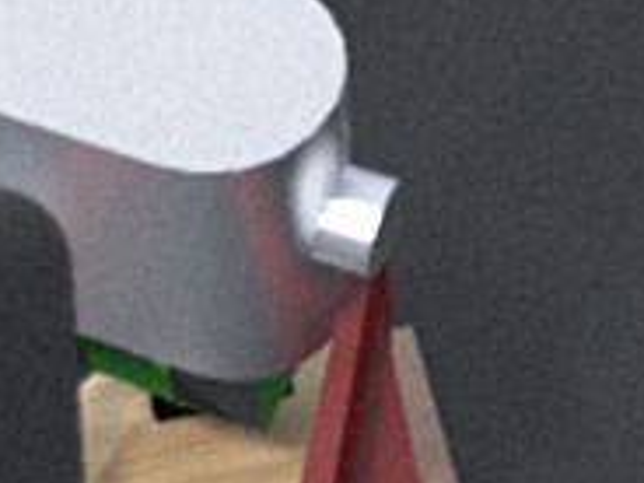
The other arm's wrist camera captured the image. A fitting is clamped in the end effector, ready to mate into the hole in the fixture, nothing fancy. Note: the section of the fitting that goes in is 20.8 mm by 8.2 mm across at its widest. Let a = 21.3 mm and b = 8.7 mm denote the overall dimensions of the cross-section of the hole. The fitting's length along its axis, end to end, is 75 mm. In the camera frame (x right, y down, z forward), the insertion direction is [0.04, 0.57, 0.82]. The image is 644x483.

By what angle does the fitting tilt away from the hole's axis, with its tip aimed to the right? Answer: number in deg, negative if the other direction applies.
-1
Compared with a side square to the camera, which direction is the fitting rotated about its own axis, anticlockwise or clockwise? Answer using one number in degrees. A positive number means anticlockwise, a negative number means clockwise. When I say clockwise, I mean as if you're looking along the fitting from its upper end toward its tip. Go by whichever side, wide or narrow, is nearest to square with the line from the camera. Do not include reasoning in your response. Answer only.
-34
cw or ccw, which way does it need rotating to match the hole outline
ccw
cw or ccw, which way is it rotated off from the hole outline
cw
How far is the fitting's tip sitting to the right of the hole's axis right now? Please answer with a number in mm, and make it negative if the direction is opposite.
-3.3
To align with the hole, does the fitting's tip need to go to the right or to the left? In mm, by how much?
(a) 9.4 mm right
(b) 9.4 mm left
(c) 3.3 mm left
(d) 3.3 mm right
d
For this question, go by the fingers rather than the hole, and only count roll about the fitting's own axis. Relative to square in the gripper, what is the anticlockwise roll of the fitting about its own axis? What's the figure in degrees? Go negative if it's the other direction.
-15
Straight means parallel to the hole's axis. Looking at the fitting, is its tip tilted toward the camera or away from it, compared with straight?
away
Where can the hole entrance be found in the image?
(220, 387)
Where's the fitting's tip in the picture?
(196, 385)
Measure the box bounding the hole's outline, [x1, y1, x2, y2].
[145, 351, 296, 425]
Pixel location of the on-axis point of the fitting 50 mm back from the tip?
(156, 177)
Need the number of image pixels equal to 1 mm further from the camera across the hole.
5.3
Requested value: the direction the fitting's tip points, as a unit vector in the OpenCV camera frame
[-0.01, 0.47, 0.88]
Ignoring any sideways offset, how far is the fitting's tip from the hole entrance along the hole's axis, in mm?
1.8 mm
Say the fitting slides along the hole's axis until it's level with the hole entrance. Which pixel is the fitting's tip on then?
(198, 393)
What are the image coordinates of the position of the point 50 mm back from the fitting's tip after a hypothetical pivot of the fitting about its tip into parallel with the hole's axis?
(137, 138)
